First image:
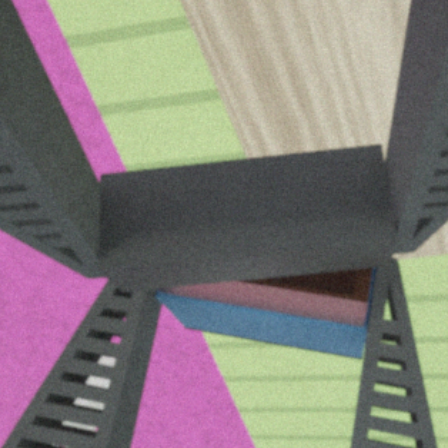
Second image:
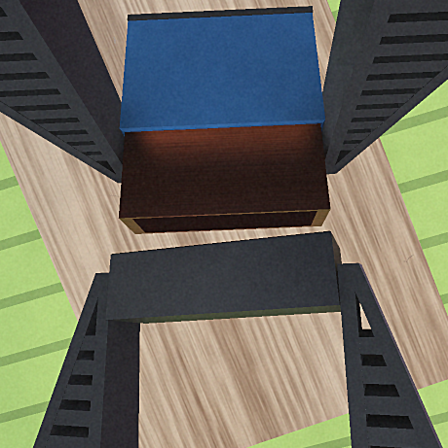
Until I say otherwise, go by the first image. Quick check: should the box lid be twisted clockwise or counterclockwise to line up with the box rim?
clockwise
